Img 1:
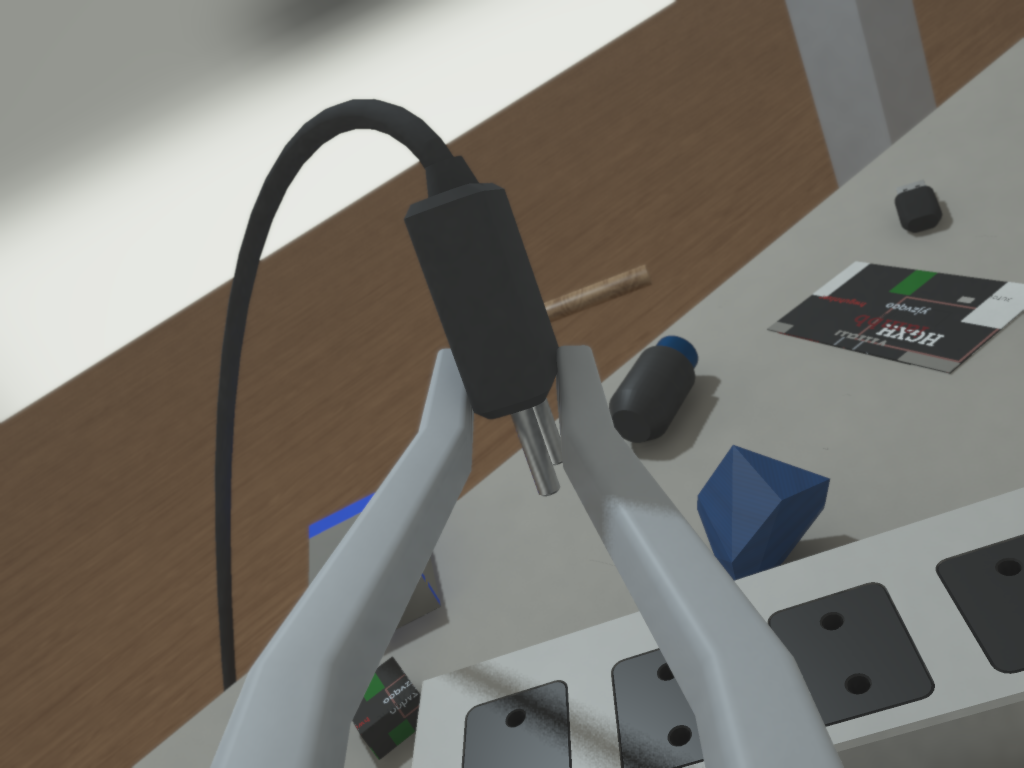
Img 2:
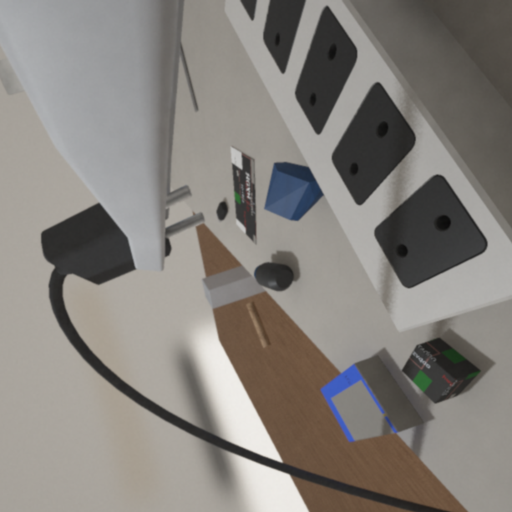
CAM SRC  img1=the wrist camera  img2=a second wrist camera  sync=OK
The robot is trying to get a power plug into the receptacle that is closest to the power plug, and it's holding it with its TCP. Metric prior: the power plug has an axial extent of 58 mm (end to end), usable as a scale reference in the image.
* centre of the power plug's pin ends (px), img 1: (554, 476)
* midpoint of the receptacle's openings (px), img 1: (673, 702)
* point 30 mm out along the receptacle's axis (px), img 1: (627, 610)
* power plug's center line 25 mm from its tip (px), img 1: (512, 358)
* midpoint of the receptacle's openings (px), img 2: (366, 150)
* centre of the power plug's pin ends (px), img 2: (197, 204)
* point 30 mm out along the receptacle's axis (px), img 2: (293, 174)
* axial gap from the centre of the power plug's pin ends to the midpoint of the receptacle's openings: 69.2 mm
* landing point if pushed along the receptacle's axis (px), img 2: (369, 149)
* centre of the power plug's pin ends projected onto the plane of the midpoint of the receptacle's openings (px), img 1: (671, 707)
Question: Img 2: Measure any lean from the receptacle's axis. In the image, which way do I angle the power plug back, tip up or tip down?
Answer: Tip down
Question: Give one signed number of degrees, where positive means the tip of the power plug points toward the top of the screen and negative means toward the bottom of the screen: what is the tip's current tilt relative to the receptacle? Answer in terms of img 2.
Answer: 6.4
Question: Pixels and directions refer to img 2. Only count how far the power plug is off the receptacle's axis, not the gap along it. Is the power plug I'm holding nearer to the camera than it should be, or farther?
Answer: It's nearer than it should be.
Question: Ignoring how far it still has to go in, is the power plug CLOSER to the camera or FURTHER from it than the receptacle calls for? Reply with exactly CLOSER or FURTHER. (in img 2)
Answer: CLOSER
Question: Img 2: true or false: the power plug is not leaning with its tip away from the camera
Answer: true
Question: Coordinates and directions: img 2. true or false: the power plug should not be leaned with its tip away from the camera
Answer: false
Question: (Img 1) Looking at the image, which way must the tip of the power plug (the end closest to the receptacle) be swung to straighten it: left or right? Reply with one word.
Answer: right
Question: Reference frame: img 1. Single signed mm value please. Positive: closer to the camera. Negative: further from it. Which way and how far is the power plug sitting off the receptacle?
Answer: 1.1
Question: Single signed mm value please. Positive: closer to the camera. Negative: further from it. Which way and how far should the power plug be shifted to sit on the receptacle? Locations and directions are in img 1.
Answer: -1.1
